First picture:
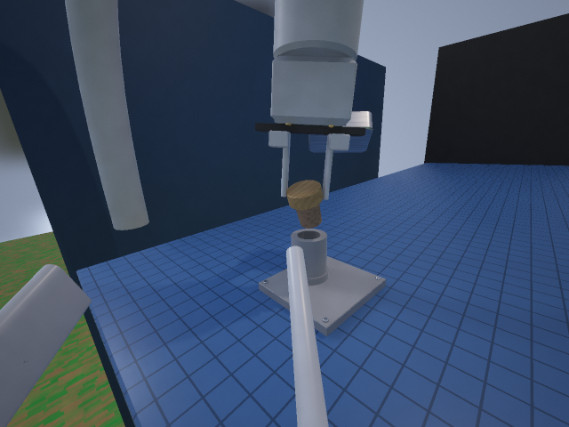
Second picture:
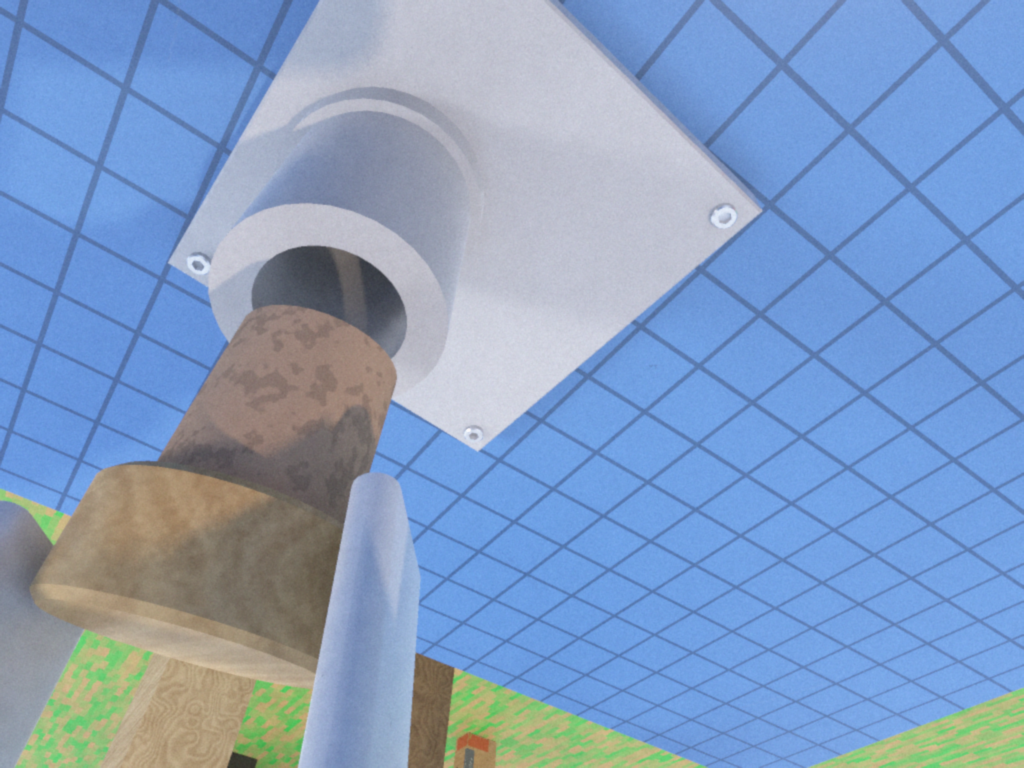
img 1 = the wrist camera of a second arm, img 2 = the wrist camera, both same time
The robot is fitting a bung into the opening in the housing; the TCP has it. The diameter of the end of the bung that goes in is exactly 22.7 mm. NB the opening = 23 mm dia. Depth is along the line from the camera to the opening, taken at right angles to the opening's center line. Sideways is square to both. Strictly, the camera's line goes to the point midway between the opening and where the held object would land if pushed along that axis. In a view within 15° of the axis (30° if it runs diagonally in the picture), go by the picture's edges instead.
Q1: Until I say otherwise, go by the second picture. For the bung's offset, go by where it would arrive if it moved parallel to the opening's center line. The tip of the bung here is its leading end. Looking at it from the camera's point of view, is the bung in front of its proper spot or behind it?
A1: front

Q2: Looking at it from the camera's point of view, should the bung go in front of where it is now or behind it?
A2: behind

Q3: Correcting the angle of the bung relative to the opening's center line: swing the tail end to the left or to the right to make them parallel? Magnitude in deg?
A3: 0 degrees

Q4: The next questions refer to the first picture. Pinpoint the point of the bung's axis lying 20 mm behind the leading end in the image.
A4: (306, 204)

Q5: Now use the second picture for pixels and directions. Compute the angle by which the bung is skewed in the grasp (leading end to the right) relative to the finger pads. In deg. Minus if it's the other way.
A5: 16

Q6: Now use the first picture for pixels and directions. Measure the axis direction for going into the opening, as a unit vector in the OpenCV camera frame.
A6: [0.05, 0.95, 0.31]

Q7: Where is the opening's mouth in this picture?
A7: (308, 234)

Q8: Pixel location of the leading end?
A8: (311, 221)

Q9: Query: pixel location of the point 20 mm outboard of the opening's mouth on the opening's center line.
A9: (308, 215)

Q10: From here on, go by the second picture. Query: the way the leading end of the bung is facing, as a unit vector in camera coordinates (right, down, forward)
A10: [0.20, -0.82, 0.53]

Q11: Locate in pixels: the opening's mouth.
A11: (329, 315)

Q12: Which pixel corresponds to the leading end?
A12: (319, 357)

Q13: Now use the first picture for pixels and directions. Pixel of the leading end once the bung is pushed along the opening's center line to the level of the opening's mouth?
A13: (311, 234)

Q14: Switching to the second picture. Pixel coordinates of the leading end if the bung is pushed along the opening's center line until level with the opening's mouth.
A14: (342, 304)

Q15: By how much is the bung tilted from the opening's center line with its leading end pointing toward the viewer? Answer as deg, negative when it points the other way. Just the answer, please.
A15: 20

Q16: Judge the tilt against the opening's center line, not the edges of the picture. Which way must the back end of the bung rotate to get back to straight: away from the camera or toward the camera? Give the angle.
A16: Toward the camera, 20°

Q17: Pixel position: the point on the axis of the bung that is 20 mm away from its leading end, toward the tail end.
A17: (258, 495)

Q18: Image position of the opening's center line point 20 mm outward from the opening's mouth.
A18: (290, 403)

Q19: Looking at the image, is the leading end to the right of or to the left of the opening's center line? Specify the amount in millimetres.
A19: 1 mm right

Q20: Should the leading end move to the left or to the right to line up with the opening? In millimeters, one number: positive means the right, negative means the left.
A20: -1

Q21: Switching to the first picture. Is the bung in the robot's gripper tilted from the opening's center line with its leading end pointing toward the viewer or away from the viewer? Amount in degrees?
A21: 17 degrees away

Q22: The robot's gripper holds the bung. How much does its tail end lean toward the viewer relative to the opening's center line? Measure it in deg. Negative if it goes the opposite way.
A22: 17

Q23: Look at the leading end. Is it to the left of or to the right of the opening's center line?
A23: right

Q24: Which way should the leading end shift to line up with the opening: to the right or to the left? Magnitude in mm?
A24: 2 mm left
